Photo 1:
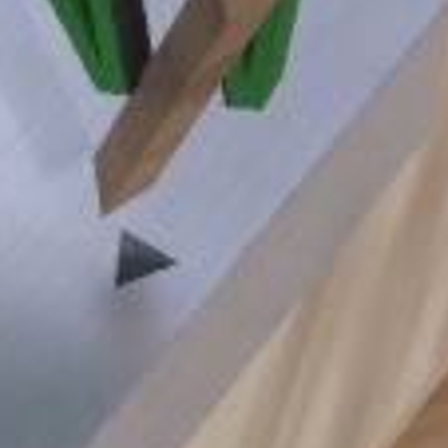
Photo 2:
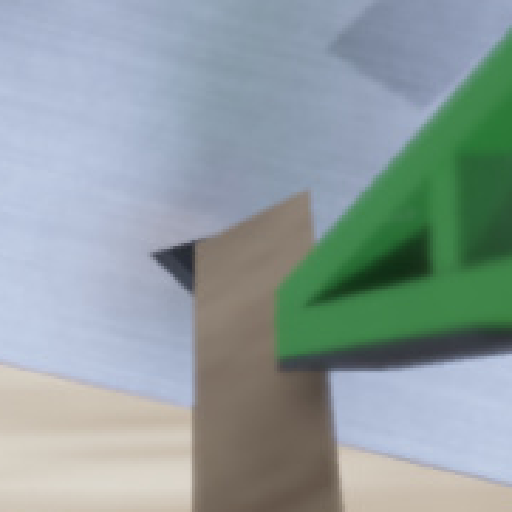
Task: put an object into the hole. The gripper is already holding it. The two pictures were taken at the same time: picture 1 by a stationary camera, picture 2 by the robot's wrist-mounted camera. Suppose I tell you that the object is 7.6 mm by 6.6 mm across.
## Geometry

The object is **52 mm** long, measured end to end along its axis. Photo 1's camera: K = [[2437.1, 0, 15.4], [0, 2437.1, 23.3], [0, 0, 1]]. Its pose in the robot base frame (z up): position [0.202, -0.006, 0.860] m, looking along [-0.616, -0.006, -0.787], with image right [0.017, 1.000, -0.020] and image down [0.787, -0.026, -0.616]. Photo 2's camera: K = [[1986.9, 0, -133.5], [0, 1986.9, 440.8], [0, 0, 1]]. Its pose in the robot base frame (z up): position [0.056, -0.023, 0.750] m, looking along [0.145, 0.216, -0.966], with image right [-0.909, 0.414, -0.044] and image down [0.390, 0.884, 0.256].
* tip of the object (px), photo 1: [115, 187]
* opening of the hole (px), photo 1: [138, 259]
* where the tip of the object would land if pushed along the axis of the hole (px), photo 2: [243, 218]
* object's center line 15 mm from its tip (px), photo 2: [275, 365]
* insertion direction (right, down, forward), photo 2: [0.04, -0.26, 0.97]
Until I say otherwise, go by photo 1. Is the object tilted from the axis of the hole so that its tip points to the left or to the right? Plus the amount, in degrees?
13° left
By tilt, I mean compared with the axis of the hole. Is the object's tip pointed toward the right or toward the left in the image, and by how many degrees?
Toward the left, 13°
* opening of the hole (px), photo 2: [219, 270]
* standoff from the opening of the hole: 11.1 mm
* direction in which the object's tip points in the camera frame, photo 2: [0.14, -0.52, 0.84]
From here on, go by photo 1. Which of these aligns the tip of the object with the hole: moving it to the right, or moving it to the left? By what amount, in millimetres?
2.8 mm right
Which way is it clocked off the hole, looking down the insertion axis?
Counterclockwise
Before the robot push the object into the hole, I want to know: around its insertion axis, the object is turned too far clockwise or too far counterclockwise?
Too far counterclockwise
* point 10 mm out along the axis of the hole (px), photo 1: [139, 211]
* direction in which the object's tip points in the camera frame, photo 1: [-0.20, 0.43, 0.88]
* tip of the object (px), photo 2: [268, 245]
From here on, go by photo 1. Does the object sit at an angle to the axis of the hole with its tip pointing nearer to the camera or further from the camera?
further
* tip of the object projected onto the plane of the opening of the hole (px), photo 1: [114, 240]
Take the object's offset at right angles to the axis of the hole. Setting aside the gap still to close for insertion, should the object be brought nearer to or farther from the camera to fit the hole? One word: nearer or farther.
nearer
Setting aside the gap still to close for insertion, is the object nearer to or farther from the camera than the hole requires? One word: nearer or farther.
farther
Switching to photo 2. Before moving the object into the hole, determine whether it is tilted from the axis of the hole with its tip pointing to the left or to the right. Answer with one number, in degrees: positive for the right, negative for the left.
6
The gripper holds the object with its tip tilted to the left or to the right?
The tip is tilted to the right.
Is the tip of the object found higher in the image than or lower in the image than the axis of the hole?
higher
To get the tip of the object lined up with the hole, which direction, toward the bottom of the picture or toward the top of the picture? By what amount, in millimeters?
3.5 mm down
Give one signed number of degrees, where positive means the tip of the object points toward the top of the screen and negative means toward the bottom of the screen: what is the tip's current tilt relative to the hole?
16
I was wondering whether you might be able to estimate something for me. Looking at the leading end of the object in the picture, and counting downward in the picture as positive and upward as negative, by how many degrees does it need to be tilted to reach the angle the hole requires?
+16°
